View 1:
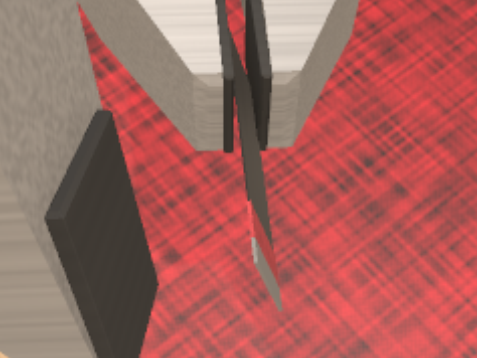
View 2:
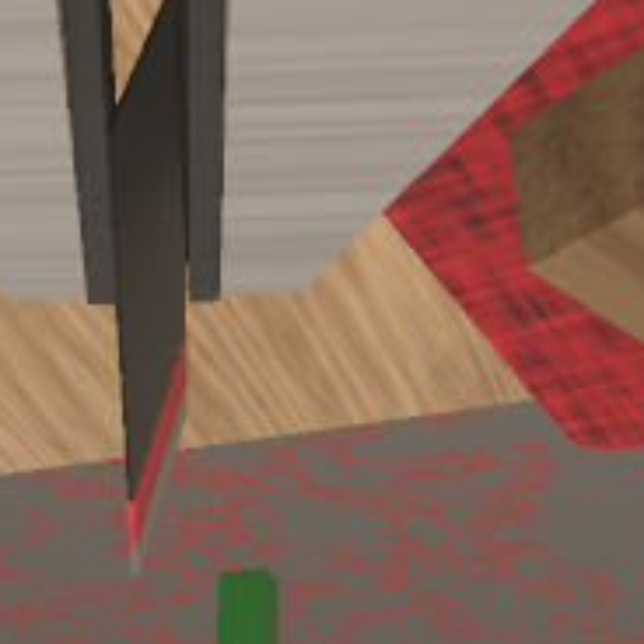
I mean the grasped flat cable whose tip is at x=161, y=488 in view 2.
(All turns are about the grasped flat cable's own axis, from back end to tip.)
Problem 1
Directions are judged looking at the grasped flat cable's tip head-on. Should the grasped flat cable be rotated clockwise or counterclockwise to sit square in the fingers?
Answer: Clockwise
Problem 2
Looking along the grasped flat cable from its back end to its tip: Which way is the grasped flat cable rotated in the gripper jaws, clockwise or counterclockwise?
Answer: Clockwise
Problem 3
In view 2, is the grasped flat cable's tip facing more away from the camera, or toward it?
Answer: Away
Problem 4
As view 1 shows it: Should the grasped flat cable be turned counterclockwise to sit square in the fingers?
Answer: No
